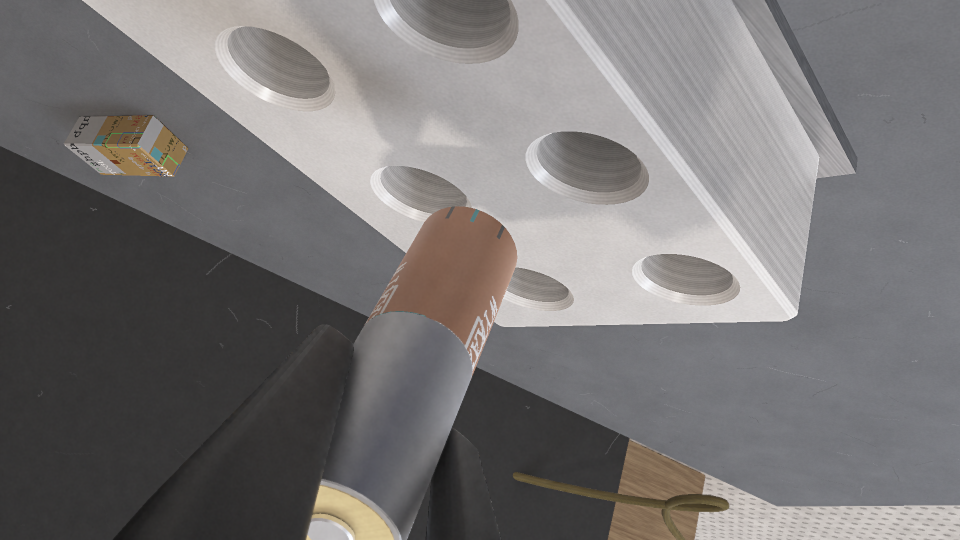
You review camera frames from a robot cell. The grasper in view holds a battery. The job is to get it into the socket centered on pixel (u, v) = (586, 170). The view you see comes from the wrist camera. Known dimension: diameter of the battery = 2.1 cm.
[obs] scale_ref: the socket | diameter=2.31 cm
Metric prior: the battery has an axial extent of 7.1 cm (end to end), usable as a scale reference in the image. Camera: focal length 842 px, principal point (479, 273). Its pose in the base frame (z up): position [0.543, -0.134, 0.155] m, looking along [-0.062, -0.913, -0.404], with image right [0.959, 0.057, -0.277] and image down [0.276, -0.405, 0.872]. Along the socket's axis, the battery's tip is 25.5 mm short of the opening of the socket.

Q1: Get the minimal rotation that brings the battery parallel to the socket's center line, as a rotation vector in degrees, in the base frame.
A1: [26, 3, 0]
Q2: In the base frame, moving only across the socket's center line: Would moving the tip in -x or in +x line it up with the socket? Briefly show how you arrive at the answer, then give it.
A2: Move right ≈ 19.0 mm, along [1.00, -0.03, 0.00]
Move away from the camera ≈ -1.0 mm, along [-0.03, -1.00, 0.00]
x: 19.0 × 1.0 + -1.0 × -0.03 = 19.0 mm
Answer: +x
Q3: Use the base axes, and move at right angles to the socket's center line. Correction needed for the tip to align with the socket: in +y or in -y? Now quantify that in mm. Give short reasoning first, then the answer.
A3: Move right ≈ 19.0 mm, along [1.00, -0.03, 0.00]
Move away from the camera ≈ -1.0 mm, along [-0.03, -1.00, 0.00]
y: 19.0 × -0.03 + -1.0 × -1.0 = 0.4 mm
Answer: +y, 0.4 mm
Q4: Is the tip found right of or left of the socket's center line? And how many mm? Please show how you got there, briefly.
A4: Tip at (468, 248), socket at (586, 170)
Gap along the axis ≈ 25.5 mm
Pushed straight in, it lands at (501, 147)
Its miss has a component of 87.9 px left
Scale that way ≈ 4.62 px/mm
Offset = 87.9 / 4.62 = 19.0 mm
Answer: Left, 19.0 mm
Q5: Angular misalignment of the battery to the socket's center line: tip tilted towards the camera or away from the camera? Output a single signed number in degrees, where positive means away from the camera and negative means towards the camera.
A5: 26
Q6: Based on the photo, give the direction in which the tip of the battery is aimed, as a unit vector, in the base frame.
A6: [0.05, -0.44, -0.90]
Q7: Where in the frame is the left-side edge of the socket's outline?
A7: (534, 155)
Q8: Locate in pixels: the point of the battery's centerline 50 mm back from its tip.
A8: (381, 426)
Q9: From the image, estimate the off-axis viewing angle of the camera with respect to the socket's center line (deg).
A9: 57°
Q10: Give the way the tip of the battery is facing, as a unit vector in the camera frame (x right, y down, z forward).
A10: [0.27, -0.59, 0.76]
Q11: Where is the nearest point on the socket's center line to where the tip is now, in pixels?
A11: (557, 273)
